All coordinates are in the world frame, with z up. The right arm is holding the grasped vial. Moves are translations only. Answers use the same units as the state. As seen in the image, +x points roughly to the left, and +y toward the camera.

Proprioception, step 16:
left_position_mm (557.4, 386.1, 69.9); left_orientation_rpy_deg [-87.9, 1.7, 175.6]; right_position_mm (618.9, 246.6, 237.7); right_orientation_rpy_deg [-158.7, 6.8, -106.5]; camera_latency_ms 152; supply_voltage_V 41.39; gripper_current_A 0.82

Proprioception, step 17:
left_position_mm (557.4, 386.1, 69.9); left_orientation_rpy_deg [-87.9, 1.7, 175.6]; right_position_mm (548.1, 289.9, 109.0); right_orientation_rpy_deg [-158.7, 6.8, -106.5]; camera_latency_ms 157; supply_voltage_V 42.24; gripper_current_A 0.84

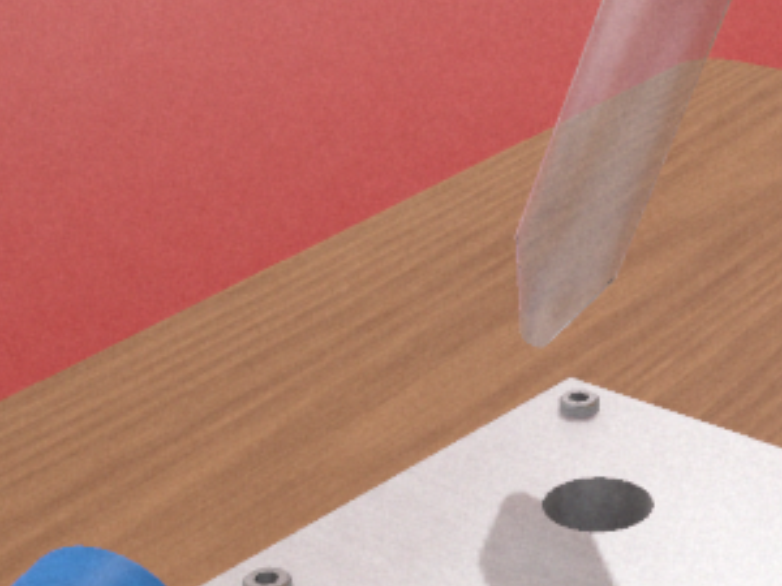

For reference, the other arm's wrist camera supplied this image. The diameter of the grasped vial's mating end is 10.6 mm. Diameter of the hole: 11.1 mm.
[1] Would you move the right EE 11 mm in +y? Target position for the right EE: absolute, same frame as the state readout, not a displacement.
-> (548.1, 300.9, 109.0)

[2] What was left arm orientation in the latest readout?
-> [-87.9, 1.7, 175.6]
